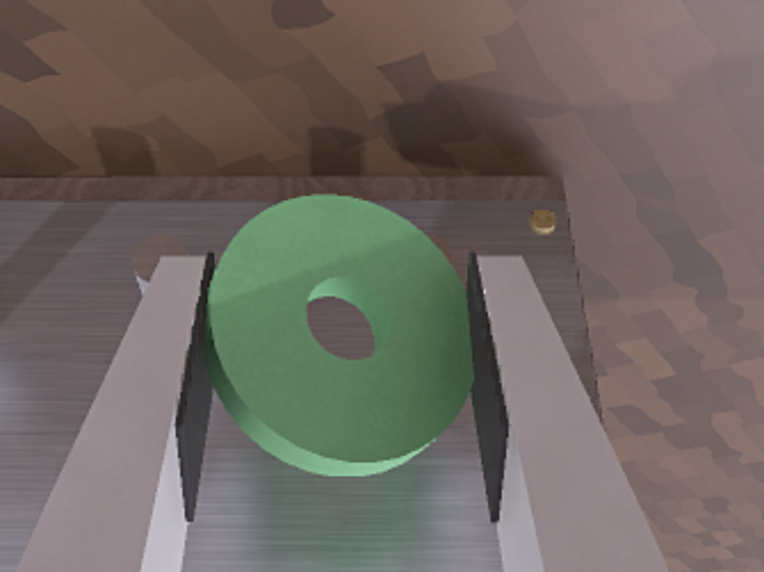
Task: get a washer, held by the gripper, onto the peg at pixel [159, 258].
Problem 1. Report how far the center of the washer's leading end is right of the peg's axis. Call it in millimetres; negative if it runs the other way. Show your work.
Leading end at (333, 336), peg at (159, 258)
Gap along the axis ≈ 5.9 mm
Pushed straight on, it lands at (334, 352)
Its miss has a component of 154.6 px right
Scale that way ≈ 6.7 px/mm
Offset = 154.6 / 6.7 = 23.1 mm
=> 23.1
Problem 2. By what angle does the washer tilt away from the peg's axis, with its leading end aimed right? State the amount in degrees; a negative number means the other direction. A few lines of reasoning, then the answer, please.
Leading end at (333, 336)
10 mm back along its center line: (356, 306)
If it were straight, that would be at (333, 305)
The difference has a component of 22.6 px right
At about 7.49 px/mm, that's 22.6 / 7.49 = 3.0 mm
Its rear end leans asin(3.0 / 10) = 17° that way, so its leading end points left
=> -17
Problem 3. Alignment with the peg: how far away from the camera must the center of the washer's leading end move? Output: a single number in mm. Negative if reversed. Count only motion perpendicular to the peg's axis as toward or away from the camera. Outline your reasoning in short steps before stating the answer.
Leading end at (333, 336), peg at (159, 258)
Gap along the axis ≈ 5.9 mm
Pushed straight on, it lands at (334, 352)
Its miss has a component of 128.4 px towards the camera
Scale that way ≈ 6.14 px/mm
Offset = 128.4 / 6.14 = 20.9 mm
=> 20.9
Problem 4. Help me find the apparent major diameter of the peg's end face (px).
57 px
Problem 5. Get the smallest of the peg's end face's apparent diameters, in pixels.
48 px
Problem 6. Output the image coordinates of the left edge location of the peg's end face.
(132, 263)
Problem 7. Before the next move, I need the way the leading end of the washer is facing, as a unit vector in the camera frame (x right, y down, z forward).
[-0.30, 0.60, 0.74]
